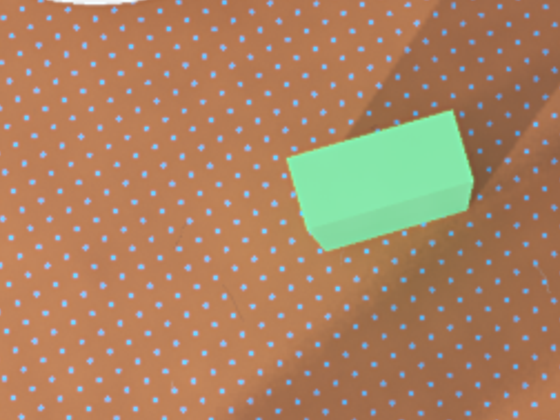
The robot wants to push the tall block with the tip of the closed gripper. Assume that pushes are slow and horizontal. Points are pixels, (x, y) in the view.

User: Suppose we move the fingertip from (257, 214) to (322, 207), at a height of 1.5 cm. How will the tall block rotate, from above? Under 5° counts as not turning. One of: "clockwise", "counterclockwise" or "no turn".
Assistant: no turn
